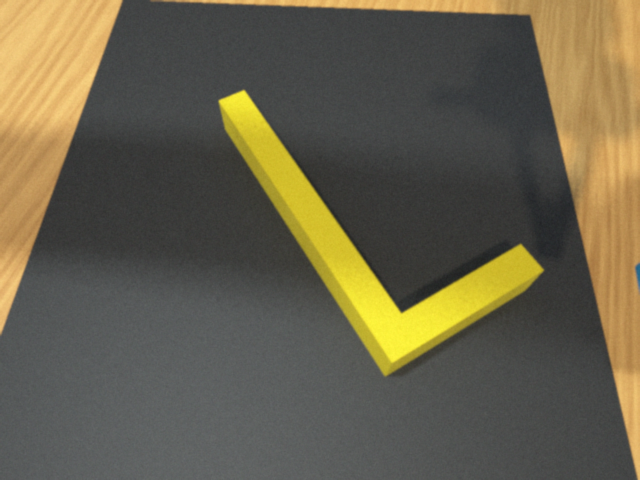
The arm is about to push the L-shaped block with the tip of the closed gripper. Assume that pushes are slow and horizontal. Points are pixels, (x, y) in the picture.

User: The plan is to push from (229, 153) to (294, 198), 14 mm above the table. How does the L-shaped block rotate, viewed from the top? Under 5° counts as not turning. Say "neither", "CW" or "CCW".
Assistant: CW
